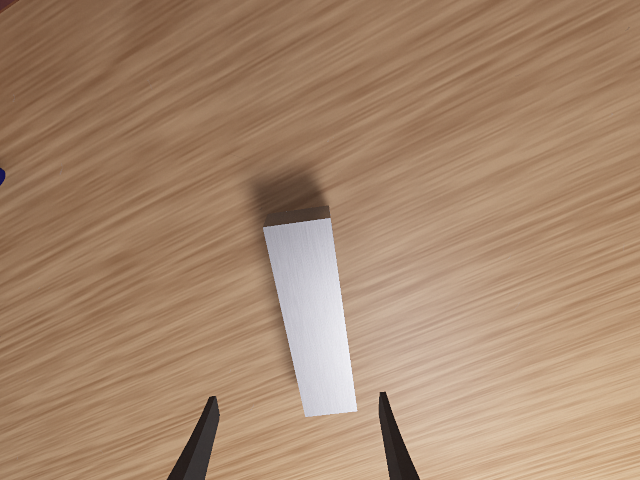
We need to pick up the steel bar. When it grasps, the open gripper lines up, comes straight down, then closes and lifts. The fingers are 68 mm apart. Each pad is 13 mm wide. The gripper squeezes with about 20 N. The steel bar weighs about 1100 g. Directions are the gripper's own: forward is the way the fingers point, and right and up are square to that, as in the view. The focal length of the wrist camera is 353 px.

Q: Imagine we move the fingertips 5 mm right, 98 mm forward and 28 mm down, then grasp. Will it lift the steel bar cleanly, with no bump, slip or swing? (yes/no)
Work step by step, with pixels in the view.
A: Open fingertips: (264, 318) and (360, 316)
Their height above the table: 6 mm
Way in: clear.
The fingers overlap it by 17 mm from their tips.
Width at the pads: 41 mm
Once gripped, the pads press on it about 5° from head-on.
Weight: about 1100 g
Center of mass: (316, 320), 2 mm horizontally from the middle of where it's gripped
The pads can hold that.
Answer: yes
